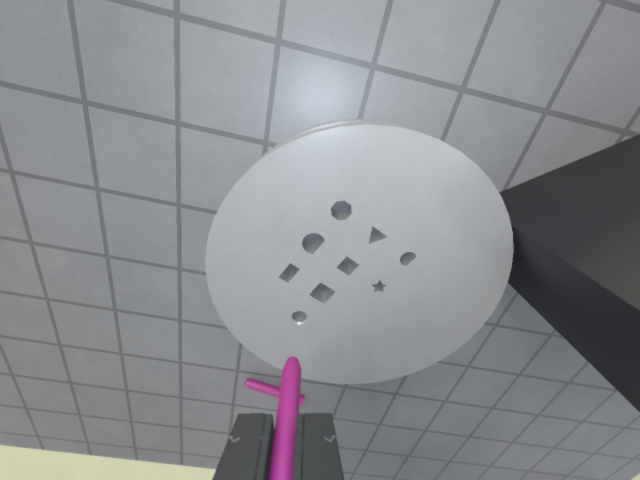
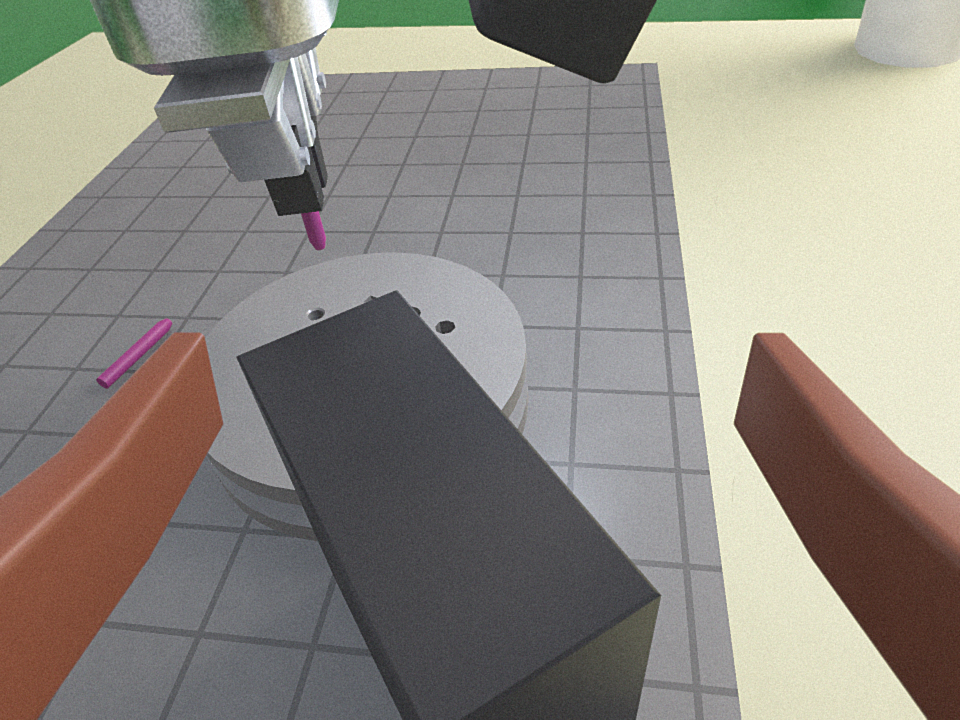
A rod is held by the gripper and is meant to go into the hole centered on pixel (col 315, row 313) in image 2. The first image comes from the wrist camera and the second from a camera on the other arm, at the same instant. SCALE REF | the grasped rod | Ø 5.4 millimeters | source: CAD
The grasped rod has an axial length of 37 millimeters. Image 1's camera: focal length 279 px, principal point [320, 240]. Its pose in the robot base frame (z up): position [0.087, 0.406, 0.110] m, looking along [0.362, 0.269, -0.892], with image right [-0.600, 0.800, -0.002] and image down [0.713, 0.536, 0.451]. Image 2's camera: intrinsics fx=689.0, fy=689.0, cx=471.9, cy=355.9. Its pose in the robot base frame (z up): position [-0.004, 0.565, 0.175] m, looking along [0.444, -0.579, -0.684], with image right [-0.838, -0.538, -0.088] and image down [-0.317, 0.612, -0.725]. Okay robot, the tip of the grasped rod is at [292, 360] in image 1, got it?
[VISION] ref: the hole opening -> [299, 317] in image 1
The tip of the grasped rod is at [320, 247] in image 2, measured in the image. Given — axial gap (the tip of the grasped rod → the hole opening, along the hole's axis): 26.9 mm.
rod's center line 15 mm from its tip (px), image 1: [288, 411]
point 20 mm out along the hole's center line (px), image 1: [295, 360]
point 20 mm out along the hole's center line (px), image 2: [300, 267]
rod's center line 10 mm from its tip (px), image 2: [312, 220]
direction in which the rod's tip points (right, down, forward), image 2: [0.09, 0.72, 0.69]
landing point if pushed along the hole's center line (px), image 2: [338, 311]
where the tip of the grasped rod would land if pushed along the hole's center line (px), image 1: [299, 301]
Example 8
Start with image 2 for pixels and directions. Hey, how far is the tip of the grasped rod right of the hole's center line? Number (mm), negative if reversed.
7.8
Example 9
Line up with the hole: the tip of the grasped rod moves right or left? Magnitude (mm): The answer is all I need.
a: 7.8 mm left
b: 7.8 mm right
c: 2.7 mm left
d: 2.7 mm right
a
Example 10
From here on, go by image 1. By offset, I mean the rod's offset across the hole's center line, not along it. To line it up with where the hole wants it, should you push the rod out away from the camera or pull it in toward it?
Push out
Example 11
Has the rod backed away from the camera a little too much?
No
